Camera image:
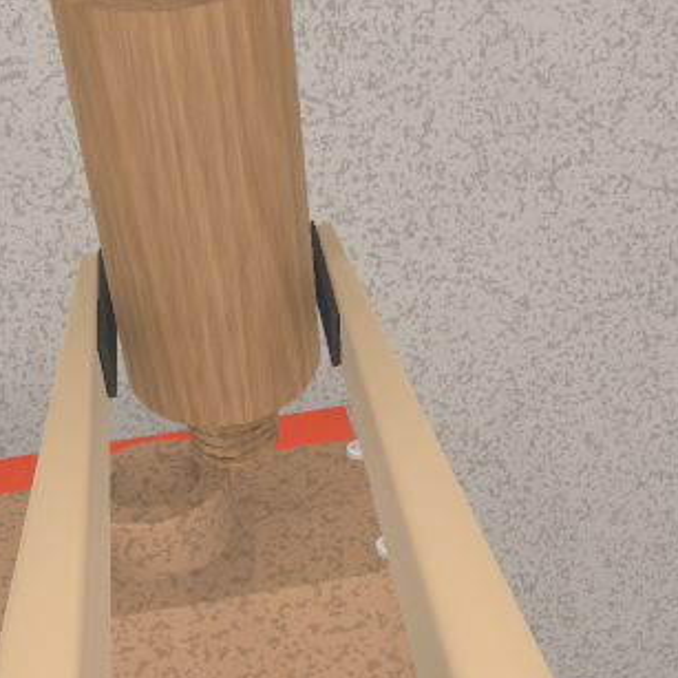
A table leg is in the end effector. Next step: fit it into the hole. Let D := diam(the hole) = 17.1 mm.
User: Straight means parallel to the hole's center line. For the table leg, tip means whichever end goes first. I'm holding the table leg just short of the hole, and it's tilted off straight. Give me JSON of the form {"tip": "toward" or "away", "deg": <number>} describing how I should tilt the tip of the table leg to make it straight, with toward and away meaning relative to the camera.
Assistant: {"tip": "toward", "deg": 16}
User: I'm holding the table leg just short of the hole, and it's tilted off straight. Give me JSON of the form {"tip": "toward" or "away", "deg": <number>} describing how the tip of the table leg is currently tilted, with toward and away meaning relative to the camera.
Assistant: {"tip": "away", "deg": 16}
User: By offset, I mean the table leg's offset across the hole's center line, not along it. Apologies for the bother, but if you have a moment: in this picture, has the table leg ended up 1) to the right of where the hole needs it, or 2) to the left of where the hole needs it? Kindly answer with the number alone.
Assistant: 1
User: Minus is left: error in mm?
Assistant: 15.4 mm
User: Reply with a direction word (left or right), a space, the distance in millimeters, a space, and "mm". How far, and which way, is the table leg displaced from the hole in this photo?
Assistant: right 15.4 mm
